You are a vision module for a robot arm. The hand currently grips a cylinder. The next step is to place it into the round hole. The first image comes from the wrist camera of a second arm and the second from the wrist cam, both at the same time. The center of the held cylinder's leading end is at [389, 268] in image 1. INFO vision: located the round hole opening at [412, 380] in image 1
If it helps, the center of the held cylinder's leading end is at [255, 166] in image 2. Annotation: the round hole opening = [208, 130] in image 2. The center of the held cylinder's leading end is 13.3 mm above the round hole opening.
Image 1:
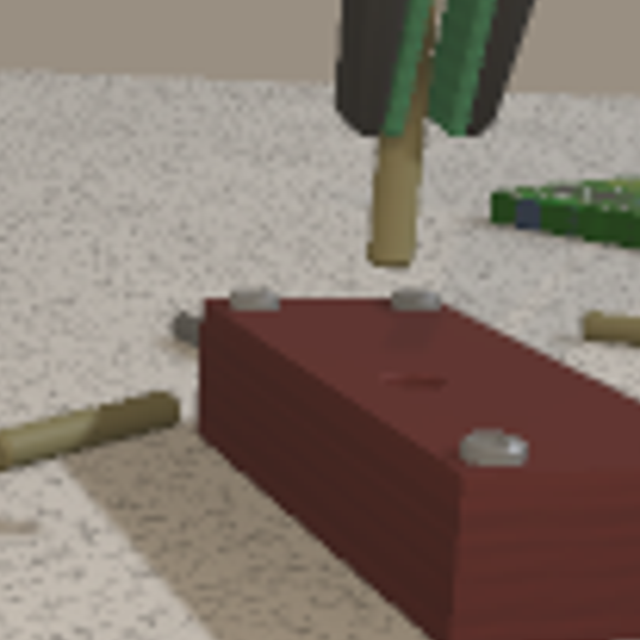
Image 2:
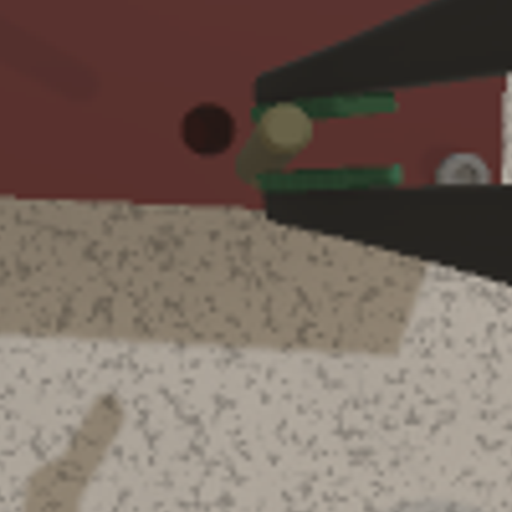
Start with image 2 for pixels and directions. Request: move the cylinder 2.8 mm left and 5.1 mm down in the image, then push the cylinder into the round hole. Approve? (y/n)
No. That move goes the wrong way. Swing the cylinder's back end 10 degrees right and 6 degrees down in the image, pivoting on its tip. Move the cylinder 2.8 mm left and 5.1 mm up in the image. Then push it straight in.
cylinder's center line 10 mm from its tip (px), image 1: [397, 175]
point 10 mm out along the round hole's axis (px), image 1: [419, 292]
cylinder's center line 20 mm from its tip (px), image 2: [271, 146]
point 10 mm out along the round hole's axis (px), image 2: [226, 127]
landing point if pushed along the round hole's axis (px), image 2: [229, 167]
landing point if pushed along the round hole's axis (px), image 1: [381, 387]
